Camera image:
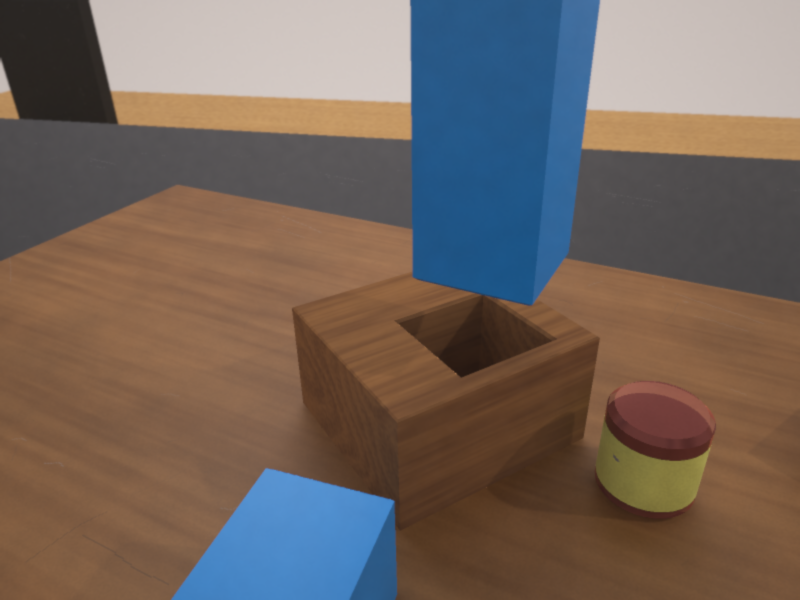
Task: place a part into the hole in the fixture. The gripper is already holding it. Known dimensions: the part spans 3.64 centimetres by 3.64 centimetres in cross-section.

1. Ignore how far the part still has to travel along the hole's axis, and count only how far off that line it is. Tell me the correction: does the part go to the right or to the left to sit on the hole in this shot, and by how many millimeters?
To the left, 5.1 millimeters

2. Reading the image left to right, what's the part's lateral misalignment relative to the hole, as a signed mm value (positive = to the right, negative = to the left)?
+5.1 mm

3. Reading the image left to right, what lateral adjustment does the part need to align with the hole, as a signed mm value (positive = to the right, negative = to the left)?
-5.1 mm

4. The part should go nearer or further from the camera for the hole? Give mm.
Further, 6.2 mm.

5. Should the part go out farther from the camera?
Yes

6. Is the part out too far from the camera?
No

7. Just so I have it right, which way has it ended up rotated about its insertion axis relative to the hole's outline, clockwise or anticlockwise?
Anticlockwise

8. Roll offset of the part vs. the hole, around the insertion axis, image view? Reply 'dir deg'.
ccw 31

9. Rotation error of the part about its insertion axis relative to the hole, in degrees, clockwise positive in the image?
-31
